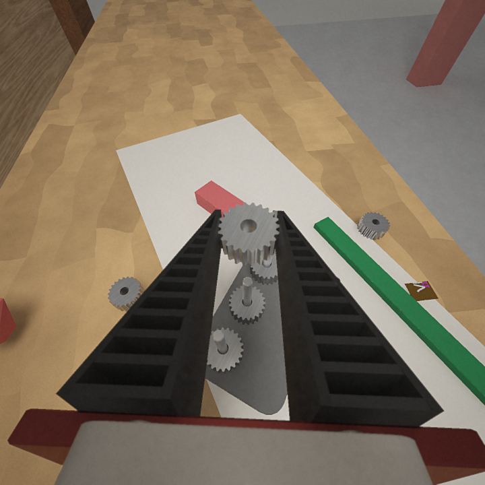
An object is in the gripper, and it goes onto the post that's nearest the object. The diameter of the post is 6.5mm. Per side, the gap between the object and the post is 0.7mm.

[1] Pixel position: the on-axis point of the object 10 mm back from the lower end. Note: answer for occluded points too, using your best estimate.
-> (248, 229)
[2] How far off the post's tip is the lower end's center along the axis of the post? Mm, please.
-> 43.6 mm
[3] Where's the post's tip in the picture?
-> (247, 281)
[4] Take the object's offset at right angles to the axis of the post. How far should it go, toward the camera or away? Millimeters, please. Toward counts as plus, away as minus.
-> +1.8 mm
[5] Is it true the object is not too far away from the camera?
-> No
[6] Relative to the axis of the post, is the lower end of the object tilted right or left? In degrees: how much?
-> 1 deg right
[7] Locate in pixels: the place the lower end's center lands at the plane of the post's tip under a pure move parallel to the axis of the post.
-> (247, 278)
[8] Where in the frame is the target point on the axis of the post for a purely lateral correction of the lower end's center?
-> (248, 244)
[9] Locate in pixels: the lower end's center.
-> (248, 241)
